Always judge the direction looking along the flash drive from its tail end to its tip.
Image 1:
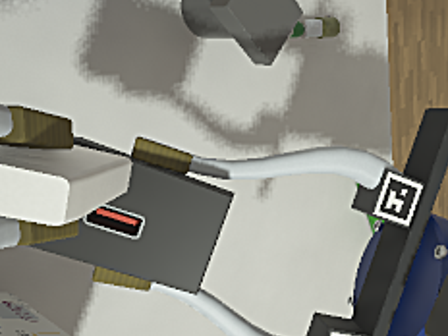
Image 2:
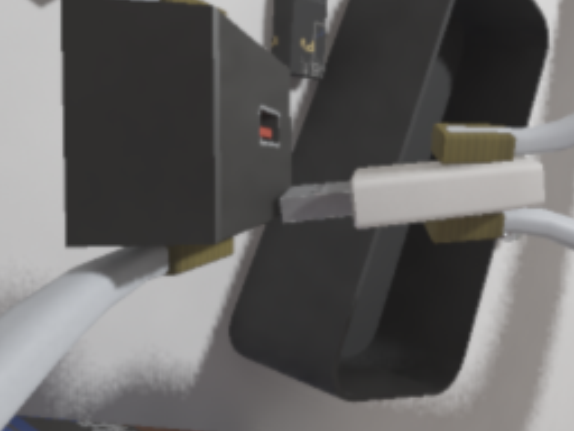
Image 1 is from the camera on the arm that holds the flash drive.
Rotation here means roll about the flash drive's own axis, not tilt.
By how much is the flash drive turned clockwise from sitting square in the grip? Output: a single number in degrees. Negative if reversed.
14
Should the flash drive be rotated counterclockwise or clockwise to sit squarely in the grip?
counterclockwise
